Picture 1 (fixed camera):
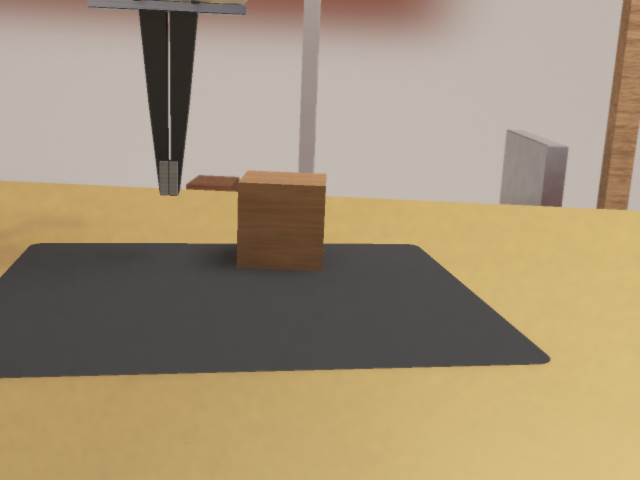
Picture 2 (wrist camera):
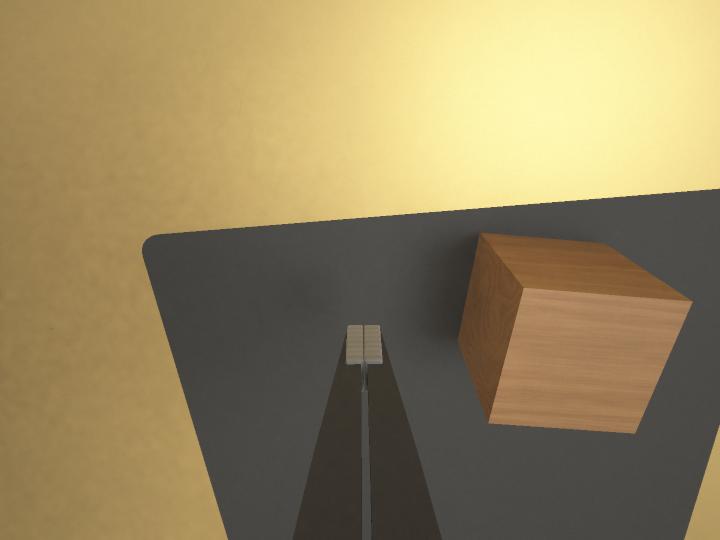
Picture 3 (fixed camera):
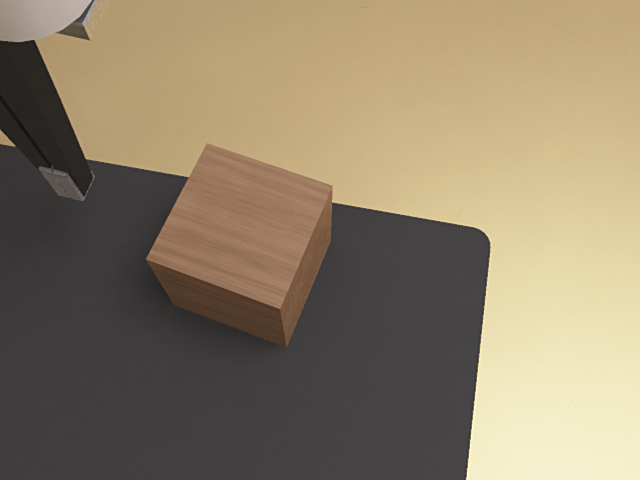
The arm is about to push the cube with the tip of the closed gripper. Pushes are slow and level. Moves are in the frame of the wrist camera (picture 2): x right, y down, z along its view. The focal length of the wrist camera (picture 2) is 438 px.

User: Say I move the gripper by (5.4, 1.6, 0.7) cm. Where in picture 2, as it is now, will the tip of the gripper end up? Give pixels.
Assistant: (506, 379)

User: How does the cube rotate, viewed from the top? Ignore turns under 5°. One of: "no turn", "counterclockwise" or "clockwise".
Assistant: counterclockwise
